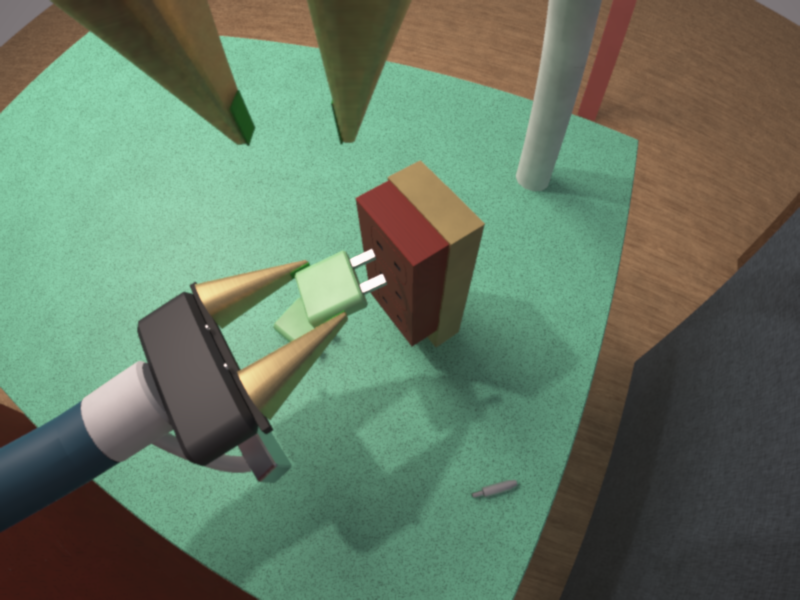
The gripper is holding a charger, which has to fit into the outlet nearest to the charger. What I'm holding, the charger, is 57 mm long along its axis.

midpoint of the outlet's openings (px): [388, 255]
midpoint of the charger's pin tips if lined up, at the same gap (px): [373, 264]
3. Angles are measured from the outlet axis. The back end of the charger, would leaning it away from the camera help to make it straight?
No
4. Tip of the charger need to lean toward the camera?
No
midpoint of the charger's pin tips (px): [380, 266]
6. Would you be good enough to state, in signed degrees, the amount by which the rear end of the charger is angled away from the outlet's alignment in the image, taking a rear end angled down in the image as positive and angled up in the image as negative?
-5.9°
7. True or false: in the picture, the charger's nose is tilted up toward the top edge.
False
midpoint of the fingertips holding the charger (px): [327, 288]
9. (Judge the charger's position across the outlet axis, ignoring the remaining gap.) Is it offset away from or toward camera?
Toward
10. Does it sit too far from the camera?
No.
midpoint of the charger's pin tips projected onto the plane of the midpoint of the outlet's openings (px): [395, 256]
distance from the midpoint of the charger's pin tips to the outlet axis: 14.0 mm
